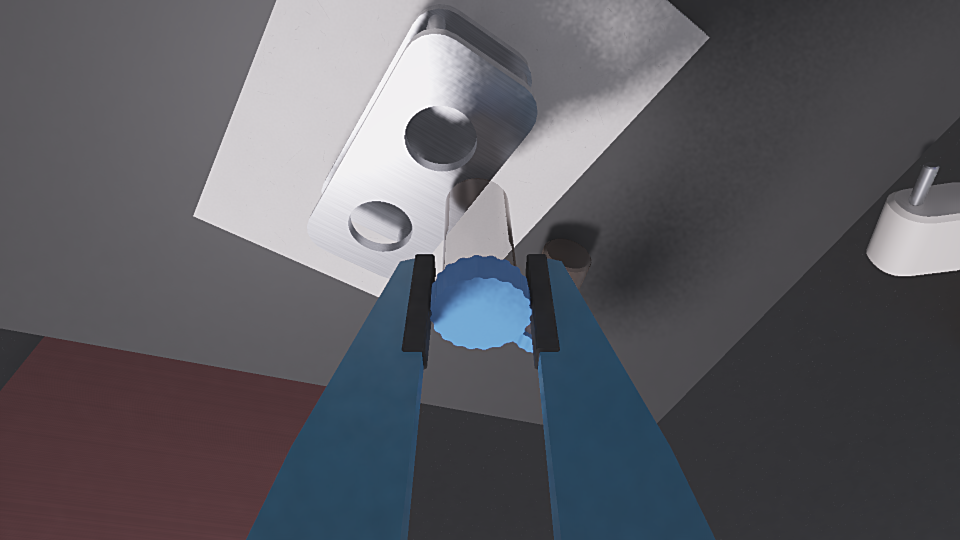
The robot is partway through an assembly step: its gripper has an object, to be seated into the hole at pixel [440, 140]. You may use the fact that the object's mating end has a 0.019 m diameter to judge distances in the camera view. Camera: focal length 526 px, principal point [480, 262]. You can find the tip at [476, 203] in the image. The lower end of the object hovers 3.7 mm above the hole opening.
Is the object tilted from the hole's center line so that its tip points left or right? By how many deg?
left, 1.4 degrees
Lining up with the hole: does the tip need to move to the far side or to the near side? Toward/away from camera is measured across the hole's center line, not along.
near side
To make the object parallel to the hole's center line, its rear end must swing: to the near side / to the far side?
far side
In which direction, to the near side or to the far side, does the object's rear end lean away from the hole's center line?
near side
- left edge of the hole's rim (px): [404, 137]
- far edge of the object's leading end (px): [475, 226]
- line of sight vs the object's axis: 33.4 degrees
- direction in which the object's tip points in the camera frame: [-0.03, -0.64, 0.77]
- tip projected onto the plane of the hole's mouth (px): [477, 196]
